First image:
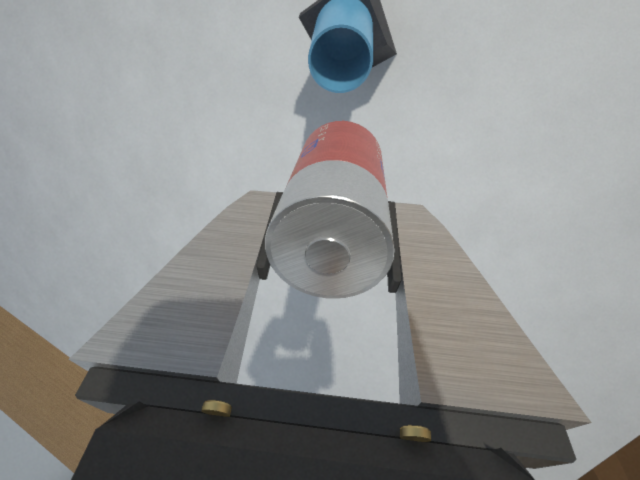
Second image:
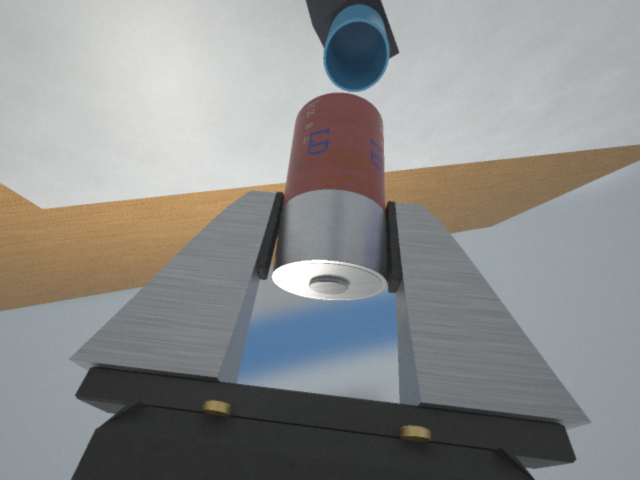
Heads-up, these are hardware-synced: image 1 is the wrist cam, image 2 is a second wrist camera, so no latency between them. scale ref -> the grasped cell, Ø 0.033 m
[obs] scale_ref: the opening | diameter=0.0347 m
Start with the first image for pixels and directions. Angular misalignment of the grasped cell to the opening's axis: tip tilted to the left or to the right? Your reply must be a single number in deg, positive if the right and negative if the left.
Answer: 2
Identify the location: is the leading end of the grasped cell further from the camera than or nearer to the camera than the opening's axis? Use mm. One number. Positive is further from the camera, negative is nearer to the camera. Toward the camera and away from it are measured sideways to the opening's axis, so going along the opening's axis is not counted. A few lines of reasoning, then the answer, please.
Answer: The first image: tip at (340, 161), opening at (340, 61)
The second image: tip at (338, 130), opening at (355, 57)
Let g be the gap along the axis, d the offset away from the first image's camera, and s the offset to the right in the first image
s ≈ 5.3 mm
In the first image it looks 35.3 mm out along the axis: 0.41 g + 0.91 d - 0.03 s = 35.3
In the second image it looks 23.3 mm out along the axis: 0.25 g - 0.96 d - 0.09 s = 23.3
Solving: g = 89.6 mm, d = -1.4 mm
=> -1.4
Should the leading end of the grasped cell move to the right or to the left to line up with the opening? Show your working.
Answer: Tip at (340, 161), opening at (340, 61)
Gap along the axis ≈ 89.1 mm
Pushed straight in, it lands at (349, 59)
Its miss has a component of 9.2 px to the right
Scale that way ≈ 1.73 px/mm
Offset = 9.2 / 1.73 = 5.3 mm
=> Left
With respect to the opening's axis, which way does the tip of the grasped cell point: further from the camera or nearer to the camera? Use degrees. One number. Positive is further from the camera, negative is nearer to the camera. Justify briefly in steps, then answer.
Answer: If it were straight, the grasped cell would be seen about 40° from end-on
It's seen about 22° from end-on
Its tail end leans 40 - 22 = 18° nearer to the camera, so its tip points further from the camera
=> 18
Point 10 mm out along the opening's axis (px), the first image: (339, 70)
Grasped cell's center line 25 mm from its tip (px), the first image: (337, 189)
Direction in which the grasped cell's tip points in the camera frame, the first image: [0.13, -0.59, 0.80]
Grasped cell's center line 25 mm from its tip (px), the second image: (335, 183)
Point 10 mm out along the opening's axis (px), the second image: (355, 63)
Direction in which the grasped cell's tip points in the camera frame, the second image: [0.08, -0.89, 0.45]
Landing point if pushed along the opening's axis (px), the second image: (346, 60)
